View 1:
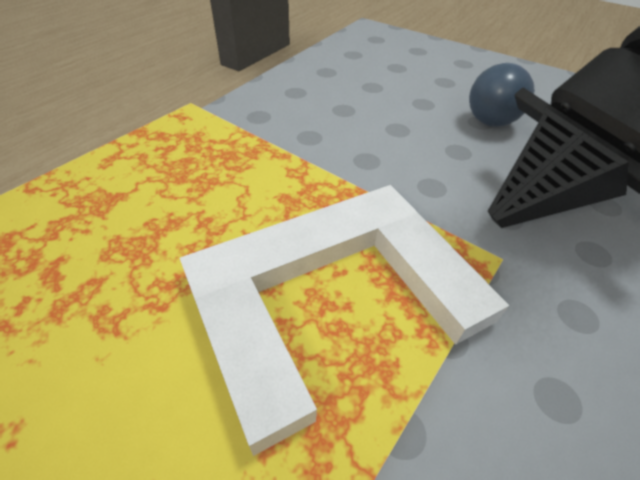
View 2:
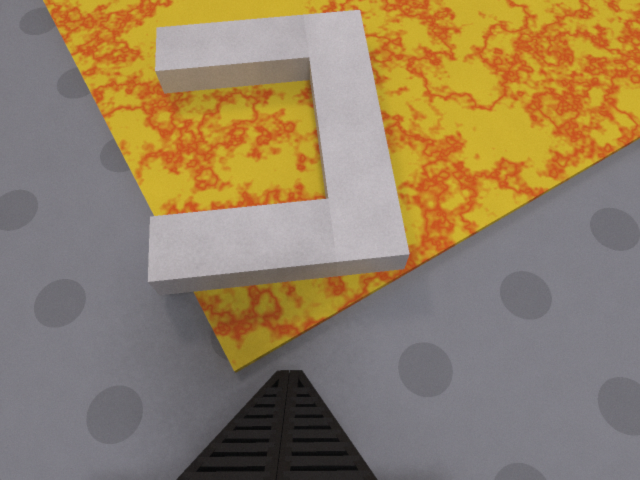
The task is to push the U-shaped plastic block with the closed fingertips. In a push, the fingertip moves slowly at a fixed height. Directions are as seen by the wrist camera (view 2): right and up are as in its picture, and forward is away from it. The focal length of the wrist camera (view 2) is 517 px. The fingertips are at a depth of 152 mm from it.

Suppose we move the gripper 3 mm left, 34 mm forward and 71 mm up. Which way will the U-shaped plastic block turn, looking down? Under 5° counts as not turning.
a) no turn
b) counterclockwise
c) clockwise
a

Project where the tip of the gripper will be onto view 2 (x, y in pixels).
(288, 159)

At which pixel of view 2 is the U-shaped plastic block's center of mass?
(292, 135)

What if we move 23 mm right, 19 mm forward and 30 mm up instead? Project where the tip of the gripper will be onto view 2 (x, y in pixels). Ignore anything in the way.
(362, 276)
